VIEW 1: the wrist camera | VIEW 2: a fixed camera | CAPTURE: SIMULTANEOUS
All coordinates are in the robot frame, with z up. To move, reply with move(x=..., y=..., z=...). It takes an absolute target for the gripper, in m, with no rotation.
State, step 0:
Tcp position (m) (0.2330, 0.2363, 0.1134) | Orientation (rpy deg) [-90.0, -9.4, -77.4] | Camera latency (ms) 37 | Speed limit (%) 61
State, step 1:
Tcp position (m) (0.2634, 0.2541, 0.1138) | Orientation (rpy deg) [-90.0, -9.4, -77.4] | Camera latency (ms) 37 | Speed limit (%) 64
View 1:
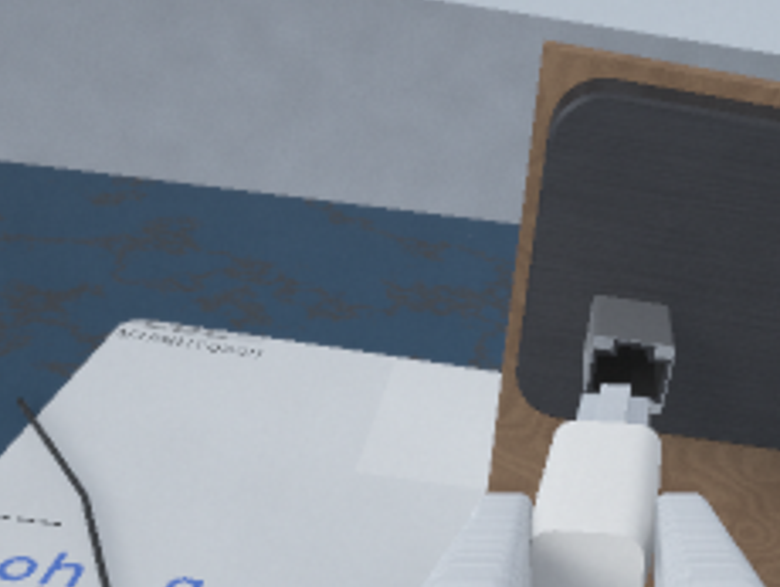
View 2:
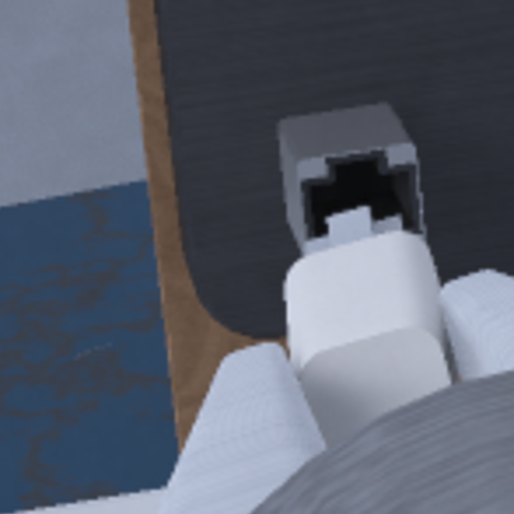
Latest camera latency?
37 ms
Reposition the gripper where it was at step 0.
move(x=0.2330, y=0.2363, z=0.1134)
